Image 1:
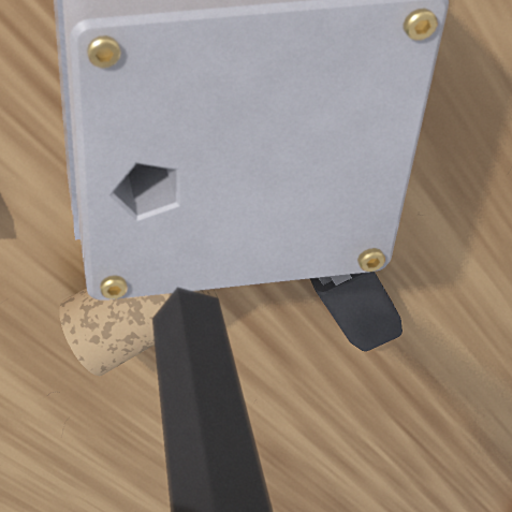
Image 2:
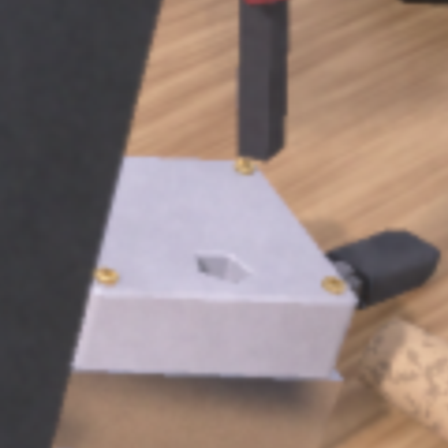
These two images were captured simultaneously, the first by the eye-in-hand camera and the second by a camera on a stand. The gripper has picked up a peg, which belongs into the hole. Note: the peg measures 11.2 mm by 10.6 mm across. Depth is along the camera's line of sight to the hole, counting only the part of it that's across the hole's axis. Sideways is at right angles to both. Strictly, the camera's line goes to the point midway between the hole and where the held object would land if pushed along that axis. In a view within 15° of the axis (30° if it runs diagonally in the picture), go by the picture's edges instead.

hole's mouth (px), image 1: (148, 191)
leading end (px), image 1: (188, 316)
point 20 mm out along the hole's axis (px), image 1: (166, 264)
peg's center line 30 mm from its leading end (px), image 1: (210, 440)
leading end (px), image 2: (258, 148)
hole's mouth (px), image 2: (223, 266)
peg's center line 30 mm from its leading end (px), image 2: (260, 44)
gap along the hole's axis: 32 mm
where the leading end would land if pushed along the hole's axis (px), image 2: (222, 263)
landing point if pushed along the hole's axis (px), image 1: (156, 192)
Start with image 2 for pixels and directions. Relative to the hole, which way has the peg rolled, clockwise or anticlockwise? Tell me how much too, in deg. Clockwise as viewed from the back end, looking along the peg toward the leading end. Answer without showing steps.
clockwise, 2°
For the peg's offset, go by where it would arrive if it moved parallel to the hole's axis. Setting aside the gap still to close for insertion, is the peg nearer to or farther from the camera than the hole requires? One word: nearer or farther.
farther
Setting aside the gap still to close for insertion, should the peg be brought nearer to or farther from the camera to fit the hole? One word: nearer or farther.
nearer
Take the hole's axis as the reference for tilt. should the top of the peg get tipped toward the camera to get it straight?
no
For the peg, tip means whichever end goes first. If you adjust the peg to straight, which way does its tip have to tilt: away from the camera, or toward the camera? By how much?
Toward the camera, 14 degrees
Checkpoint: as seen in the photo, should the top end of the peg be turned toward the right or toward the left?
right
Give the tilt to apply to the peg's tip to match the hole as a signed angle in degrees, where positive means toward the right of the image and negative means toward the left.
-12°
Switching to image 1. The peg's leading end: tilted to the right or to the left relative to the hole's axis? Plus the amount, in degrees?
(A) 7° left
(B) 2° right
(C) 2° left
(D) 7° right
B
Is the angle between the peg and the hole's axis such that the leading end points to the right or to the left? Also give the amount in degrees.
right, 2°
